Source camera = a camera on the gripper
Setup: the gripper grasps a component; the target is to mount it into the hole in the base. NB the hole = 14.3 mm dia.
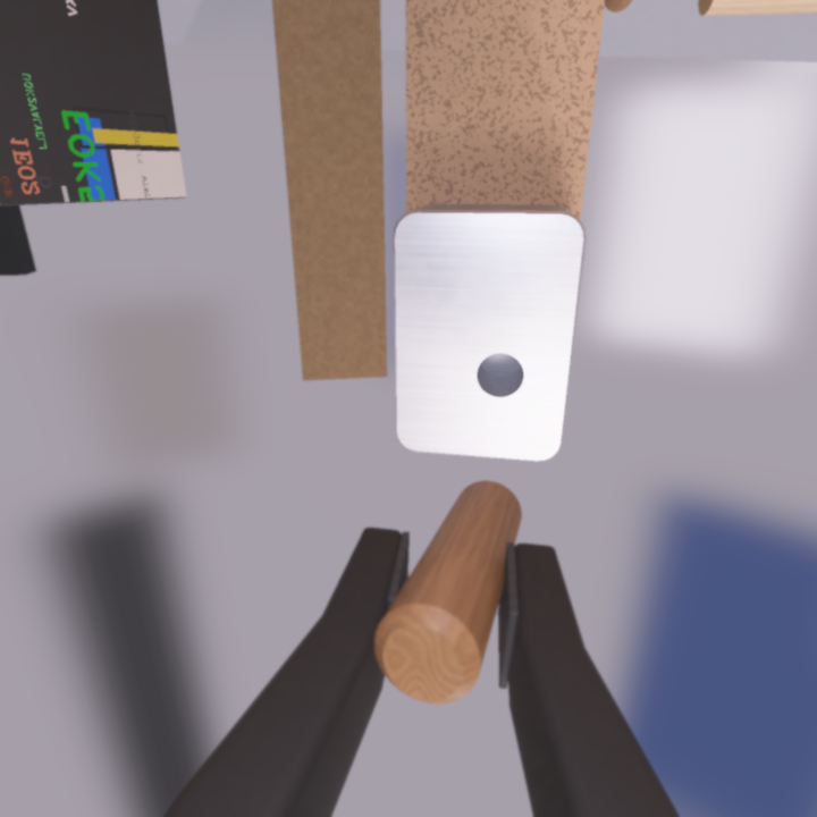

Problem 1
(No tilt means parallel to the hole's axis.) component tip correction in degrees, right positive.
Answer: -7.5

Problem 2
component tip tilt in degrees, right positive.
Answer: 7.5

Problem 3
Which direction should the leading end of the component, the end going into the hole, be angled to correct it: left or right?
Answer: left

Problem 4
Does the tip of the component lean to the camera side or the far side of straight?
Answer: It leans to the far side, by 11.0°.

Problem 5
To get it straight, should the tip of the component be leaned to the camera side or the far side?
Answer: Lean it 11.0° to the camera side.

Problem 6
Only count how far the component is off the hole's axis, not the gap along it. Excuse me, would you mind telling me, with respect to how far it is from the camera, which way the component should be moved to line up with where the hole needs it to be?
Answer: Nearer the camera

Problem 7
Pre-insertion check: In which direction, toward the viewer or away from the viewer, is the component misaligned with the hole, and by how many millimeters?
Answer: Away from the viewer, 9.3 mm

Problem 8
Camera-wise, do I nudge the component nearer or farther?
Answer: nearer
